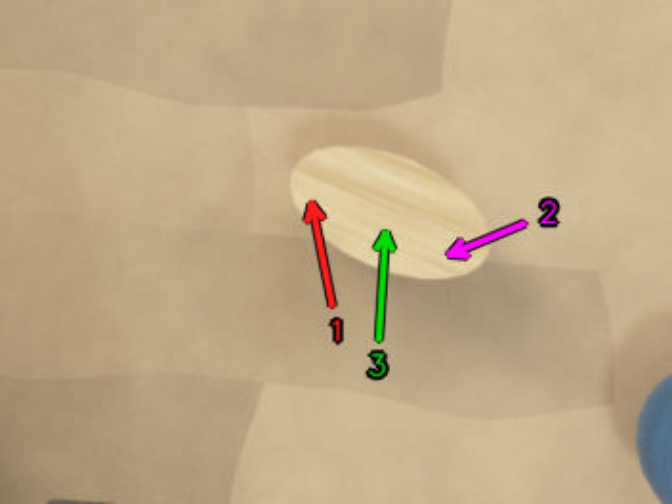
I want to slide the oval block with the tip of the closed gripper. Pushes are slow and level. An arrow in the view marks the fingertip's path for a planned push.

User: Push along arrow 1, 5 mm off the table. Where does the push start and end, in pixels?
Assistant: From (332, 305) to (311, 203)

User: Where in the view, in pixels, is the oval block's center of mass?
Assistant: (387, 212)

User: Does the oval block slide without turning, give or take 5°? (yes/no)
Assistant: no
